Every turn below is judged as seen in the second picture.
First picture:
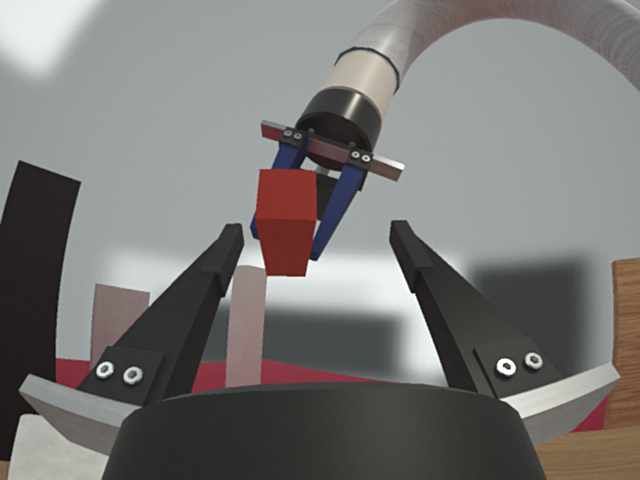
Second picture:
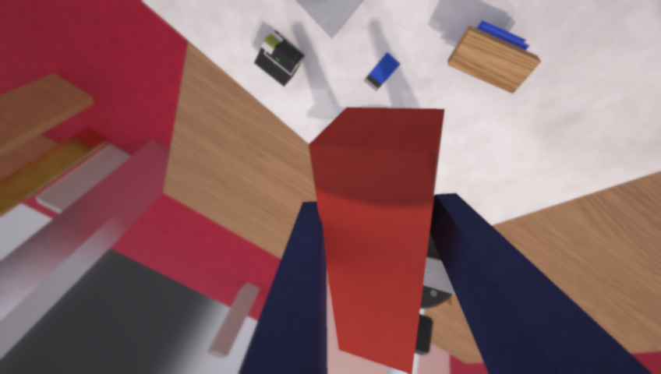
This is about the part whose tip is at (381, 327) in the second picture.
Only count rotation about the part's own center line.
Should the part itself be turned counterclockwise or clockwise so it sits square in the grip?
Counterclockwise
